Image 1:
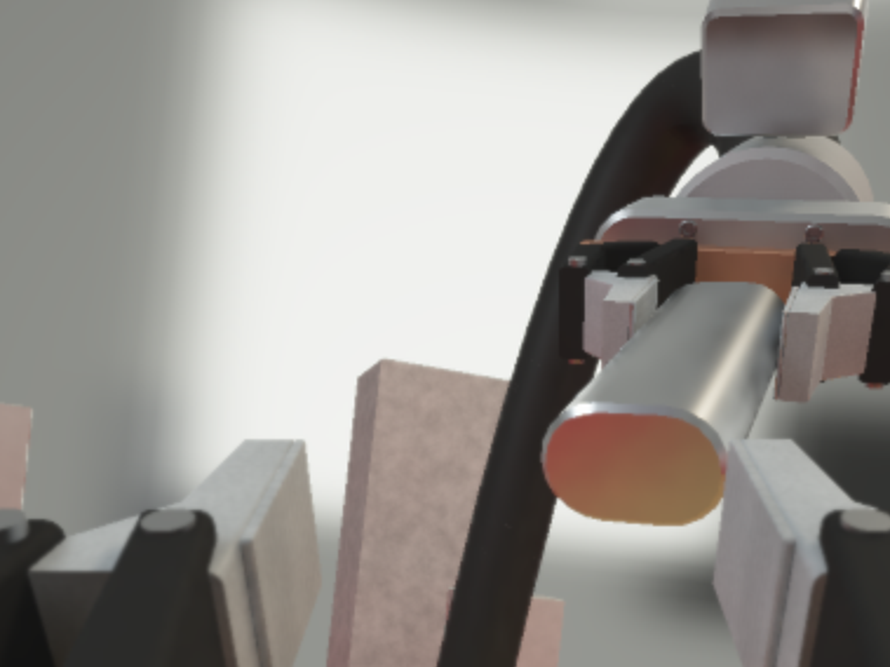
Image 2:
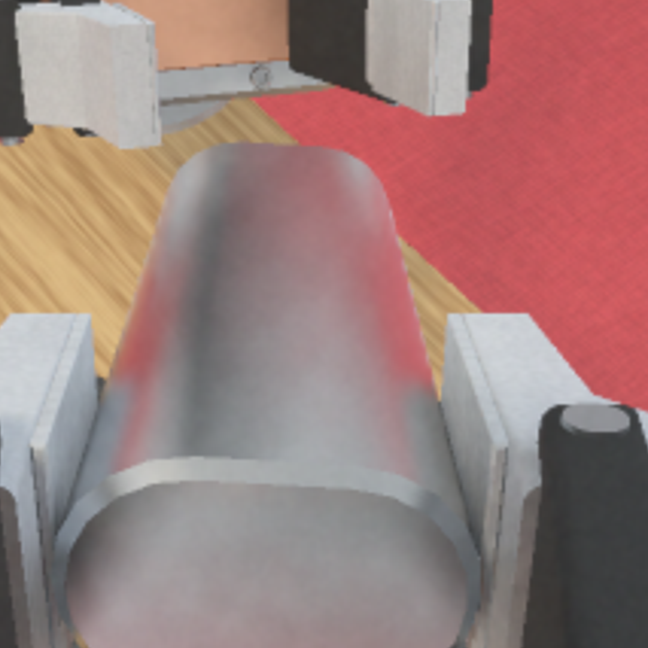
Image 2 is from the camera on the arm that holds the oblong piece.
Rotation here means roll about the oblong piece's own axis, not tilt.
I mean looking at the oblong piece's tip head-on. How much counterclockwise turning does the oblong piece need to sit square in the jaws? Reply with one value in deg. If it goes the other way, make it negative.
-3

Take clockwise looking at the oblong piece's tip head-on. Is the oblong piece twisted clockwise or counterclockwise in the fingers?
Counterclockwise

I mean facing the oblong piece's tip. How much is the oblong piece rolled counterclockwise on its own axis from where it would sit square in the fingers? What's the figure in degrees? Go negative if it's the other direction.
3
